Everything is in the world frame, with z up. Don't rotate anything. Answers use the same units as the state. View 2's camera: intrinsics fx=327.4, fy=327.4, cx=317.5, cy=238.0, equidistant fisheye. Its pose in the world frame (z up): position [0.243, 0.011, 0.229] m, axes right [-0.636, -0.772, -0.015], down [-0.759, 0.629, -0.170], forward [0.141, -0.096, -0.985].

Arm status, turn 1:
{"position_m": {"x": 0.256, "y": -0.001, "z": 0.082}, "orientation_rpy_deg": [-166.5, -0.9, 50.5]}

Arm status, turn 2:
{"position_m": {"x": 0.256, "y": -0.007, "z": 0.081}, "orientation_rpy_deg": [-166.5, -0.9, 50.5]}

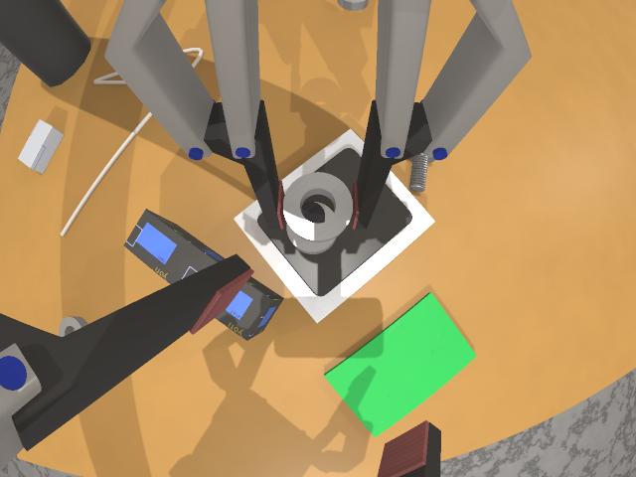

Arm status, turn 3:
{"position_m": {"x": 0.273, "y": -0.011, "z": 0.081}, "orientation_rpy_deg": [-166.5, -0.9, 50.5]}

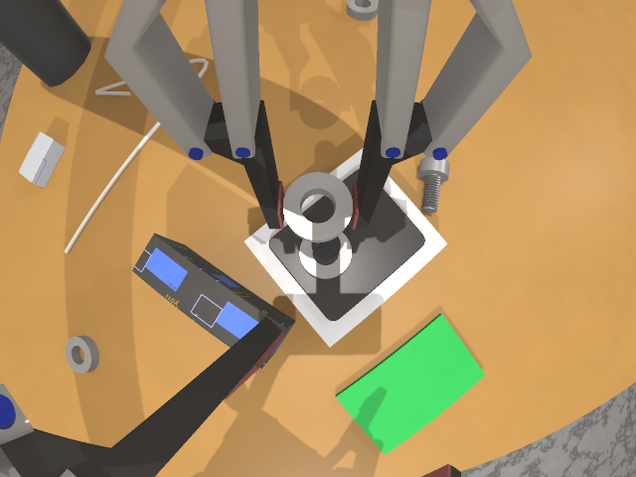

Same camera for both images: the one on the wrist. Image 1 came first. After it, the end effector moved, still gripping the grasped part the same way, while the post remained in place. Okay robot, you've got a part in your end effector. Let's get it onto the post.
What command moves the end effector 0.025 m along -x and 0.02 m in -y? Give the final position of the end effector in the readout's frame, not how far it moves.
{"x": 0.248, "y": -0.031, "z": 0.081}
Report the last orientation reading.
[-166.5, -0.9, 50.5]
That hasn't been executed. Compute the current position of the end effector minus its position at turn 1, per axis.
{"x": 0.017, "y": -0.010, "z": -0.001}
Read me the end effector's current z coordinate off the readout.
0.081 m
